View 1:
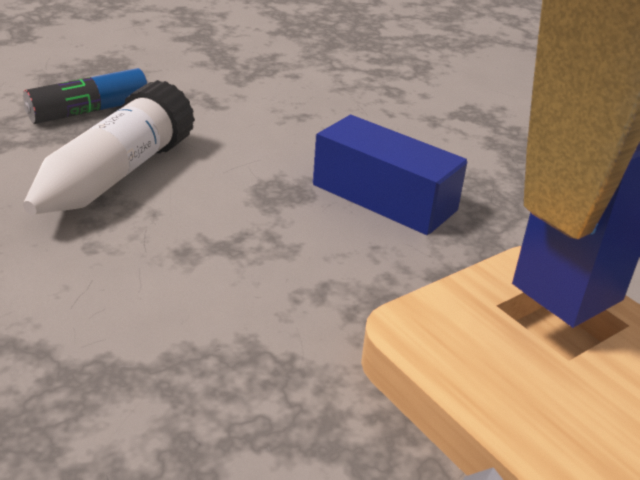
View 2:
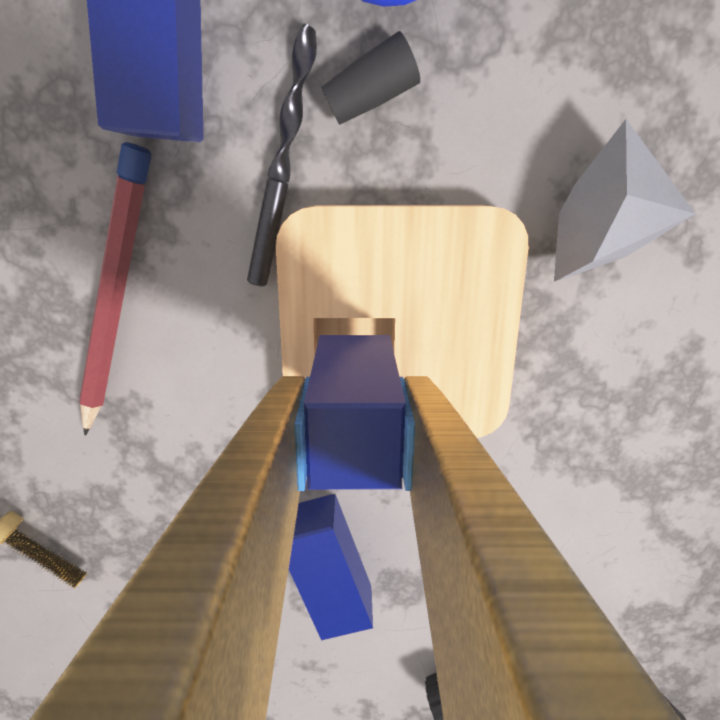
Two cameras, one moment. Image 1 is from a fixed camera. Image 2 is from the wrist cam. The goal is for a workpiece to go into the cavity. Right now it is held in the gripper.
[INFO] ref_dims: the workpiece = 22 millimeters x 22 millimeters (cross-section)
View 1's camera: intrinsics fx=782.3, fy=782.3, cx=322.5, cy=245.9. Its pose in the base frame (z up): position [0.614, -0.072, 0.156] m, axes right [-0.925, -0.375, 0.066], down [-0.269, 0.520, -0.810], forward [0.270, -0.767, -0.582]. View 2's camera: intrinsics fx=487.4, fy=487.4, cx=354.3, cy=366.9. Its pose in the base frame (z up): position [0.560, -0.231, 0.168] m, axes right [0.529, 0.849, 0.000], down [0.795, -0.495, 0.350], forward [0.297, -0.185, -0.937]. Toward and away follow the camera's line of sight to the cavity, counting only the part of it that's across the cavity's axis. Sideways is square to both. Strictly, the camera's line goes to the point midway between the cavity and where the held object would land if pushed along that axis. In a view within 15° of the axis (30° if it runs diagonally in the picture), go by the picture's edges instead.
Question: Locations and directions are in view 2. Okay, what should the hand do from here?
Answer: It's lined up and straight, so slide it straight in.

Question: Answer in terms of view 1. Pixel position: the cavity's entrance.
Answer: (562, 315)

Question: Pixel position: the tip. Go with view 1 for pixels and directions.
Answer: (566, 294)

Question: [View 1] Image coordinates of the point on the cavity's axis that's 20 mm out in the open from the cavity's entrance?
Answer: (580, 260)

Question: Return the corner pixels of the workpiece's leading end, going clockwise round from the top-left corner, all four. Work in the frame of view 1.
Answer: (515, 286), (561, 264), (618, 301), (571, 327)

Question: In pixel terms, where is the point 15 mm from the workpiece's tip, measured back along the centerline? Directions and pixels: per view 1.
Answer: (580, 251)

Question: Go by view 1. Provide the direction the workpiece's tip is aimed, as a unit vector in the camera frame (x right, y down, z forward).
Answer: [-0.06, 0.81, 0.58]

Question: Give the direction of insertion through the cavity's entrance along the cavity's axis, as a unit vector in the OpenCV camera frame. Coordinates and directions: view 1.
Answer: [-0.07, 0.81, 0.58]

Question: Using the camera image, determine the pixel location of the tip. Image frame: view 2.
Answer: (354, 366)

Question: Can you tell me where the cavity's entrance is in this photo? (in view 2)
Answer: (354, 356)

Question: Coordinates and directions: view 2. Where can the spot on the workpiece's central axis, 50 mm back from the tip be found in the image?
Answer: (354, 444)

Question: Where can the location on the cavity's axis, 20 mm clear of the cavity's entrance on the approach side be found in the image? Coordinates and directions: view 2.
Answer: (354, 379)

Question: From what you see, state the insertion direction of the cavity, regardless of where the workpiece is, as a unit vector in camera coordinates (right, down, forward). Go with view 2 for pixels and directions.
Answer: [0.00, -0.35, 0.94]

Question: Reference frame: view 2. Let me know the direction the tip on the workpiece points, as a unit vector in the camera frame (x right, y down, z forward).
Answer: [0.00, -0.35, 0.94]

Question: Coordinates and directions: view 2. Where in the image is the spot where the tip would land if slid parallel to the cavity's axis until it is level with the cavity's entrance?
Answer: (354, 358)

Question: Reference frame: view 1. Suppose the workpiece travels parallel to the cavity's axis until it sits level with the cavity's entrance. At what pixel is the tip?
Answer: (560, 314)
